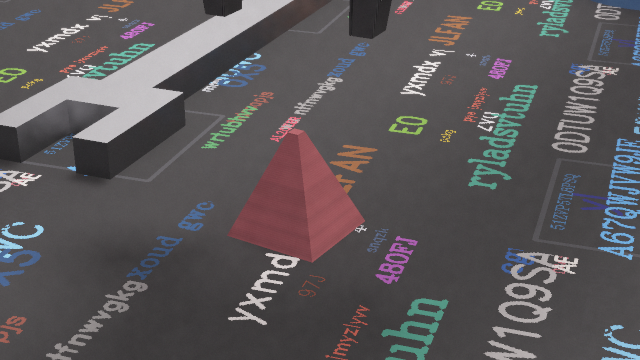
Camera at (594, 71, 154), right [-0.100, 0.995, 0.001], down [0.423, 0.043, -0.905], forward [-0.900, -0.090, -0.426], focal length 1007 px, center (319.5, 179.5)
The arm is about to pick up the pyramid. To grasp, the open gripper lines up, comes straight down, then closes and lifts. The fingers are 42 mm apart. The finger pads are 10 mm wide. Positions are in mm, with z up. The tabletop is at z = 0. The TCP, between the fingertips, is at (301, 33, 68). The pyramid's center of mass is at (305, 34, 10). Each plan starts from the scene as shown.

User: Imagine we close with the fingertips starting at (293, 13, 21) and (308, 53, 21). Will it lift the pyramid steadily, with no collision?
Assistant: Yes

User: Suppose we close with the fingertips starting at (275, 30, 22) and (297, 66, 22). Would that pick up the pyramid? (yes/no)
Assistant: no

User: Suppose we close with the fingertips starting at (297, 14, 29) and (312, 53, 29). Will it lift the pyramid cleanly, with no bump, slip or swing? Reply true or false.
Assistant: true

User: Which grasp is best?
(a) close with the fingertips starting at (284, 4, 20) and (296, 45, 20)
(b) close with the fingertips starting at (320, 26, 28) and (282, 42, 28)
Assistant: (b)

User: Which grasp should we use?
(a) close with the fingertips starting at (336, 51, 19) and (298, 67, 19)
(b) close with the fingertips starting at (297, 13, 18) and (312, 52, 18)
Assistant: (b)
